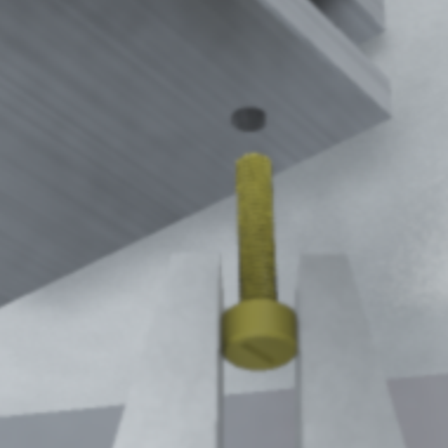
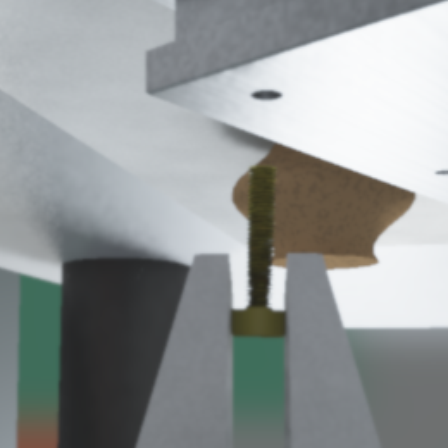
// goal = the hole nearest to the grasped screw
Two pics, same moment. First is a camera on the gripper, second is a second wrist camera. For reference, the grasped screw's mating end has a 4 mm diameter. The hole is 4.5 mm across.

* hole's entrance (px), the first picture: (249, 119)
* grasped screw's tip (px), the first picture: (253, 164)
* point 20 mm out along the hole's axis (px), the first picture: (248, 268)
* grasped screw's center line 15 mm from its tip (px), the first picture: (257, 281)
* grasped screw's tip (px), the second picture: (262, 167)
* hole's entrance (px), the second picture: (266, 95)
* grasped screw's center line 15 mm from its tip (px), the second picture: (259, 275)
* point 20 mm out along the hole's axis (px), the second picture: (266, 242)
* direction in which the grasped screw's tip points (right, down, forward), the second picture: [0.03, -1.00, 0.03]
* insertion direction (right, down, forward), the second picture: [0.00, -1.00, 0.08]
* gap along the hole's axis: 9 mm
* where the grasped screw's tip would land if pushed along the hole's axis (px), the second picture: (262, 103)
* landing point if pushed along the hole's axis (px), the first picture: (254, 99)

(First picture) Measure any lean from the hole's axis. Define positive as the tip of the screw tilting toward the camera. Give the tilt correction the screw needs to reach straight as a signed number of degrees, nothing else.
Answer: 2

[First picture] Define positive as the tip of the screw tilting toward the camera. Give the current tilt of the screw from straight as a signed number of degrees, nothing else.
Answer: -2

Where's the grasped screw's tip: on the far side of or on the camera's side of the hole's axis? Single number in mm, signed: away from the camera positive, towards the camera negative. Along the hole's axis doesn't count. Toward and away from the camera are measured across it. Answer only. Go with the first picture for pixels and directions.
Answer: -4

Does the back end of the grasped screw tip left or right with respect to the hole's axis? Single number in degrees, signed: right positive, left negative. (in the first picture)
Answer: +2

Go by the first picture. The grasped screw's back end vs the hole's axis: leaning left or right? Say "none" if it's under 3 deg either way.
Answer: none

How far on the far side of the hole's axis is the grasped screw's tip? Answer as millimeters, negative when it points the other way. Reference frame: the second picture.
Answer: +4

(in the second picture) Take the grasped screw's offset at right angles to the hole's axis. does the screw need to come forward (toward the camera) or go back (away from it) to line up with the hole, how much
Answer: forward, 4 mm

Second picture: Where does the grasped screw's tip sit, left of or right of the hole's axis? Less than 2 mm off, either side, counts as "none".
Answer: none

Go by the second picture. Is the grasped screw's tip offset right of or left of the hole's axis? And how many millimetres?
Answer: 1 mm left
